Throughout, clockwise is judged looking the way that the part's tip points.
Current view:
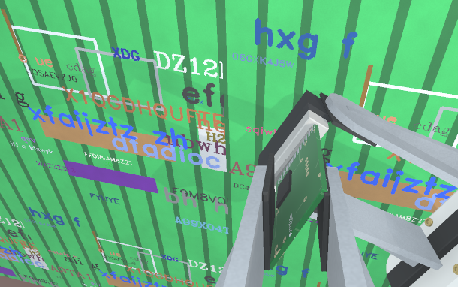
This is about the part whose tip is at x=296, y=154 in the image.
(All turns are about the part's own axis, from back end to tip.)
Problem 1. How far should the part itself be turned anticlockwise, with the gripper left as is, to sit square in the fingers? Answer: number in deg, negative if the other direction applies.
30
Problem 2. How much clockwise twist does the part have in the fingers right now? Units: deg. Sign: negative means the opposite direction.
30
